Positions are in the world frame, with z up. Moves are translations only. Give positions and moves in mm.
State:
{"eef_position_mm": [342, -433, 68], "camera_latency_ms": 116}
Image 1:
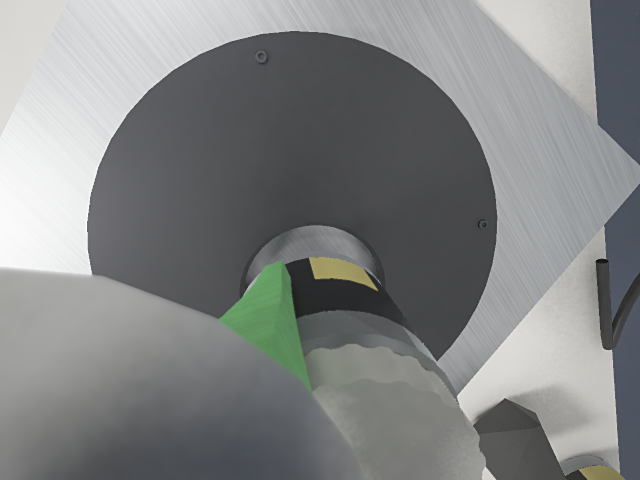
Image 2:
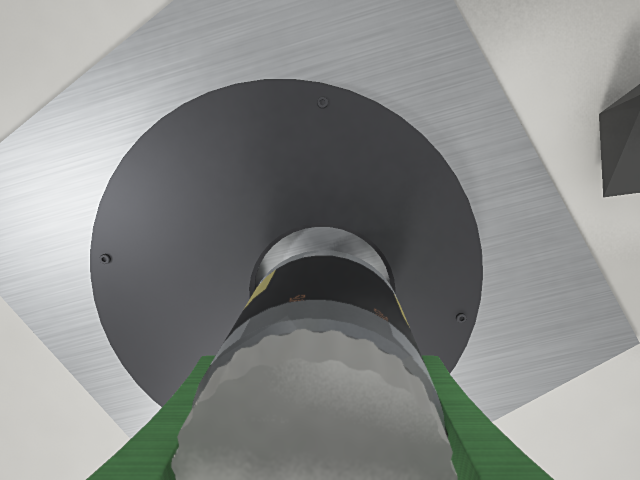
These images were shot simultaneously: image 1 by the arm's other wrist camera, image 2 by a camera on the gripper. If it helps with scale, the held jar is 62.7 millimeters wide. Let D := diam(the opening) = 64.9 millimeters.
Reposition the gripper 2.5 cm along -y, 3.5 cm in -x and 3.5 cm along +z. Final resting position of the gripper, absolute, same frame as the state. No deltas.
[307, -458, 103]
